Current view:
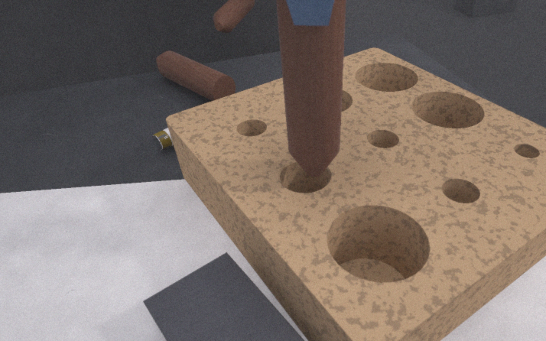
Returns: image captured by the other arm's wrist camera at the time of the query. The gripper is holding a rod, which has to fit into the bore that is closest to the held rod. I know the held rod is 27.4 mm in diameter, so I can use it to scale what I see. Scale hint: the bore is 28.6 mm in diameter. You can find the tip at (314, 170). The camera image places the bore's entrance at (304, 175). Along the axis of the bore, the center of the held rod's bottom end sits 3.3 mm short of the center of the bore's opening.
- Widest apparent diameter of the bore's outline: 50 px
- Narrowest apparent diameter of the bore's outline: 32 px
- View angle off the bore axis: 50°
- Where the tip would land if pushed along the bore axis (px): (314, 175)
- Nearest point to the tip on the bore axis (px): (304, 170)

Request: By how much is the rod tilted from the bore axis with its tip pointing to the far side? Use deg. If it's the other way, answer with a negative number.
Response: 1

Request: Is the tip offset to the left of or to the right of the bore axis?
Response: Right

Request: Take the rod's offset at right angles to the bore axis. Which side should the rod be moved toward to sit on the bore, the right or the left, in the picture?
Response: left
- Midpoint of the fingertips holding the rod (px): (314, 9)
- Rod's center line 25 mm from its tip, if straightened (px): (314, 132)
